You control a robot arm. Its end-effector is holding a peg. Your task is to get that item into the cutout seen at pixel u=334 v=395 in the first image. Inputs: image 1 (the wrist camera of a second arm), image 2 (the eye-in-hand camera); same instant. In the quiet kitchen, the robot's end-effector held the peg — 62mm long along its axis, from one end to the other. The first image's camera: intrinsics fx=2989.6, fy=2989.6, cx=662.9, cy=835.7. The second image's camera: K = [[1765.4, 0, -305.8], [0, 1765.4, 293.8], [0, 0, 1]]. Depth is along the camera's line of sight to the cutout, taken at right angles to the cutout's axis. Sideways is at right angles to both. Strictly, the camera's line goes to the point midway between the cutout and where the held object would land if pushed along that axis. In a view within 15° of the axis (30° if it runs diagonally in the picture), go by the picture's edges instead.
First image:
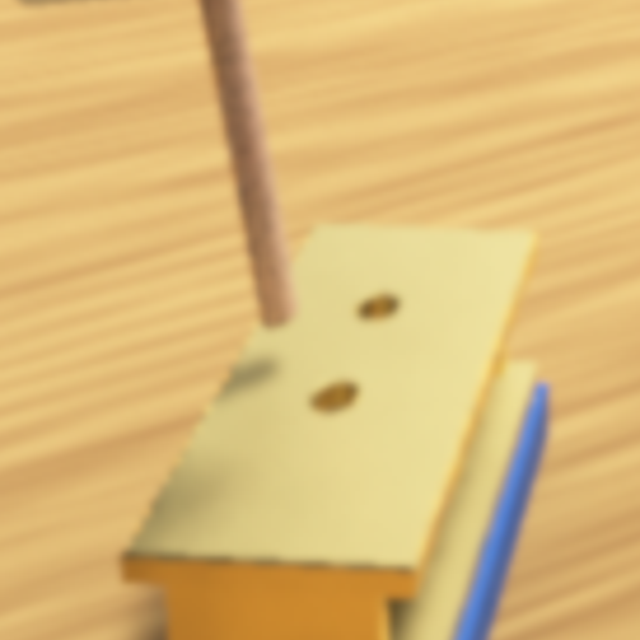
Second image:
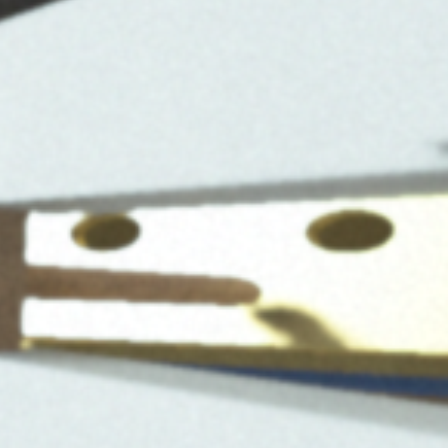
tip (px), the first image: [280, 315]
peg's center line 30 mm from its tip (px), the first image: [224, 23]
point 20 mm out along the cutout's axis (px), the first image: [327, 201]
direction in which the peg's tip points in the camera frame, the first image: [0.13, 0.88, 0.46]
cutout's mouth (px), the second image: [349, 231]
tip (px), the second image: [226, 291]
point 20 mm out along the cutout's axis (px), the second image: [254, 188]
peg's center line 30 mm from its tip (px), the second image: [59, 283]
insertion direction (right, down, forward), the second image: [0.70, 0.17, 0.70]
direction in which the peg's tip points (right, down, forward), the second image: [0.71, 0.02, 0.70]
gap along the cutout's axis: 5 mm
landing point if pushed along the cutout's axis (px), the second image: [248, 298]
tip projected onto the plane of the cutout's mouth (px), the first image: [282, 358]
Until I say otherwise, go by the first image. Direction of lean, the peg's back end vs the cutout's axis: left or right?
left
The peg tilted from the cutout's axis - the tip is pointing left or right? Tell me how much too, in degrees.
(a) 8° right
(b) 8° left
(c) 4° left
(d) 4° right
a
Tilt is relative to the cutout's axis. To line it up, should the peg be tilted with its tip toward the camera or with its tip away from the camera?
Tilt it 2° with its tip away from the camera.
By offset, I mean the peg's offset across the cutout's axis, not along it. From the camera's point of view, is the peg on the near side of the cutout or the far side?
The far side.
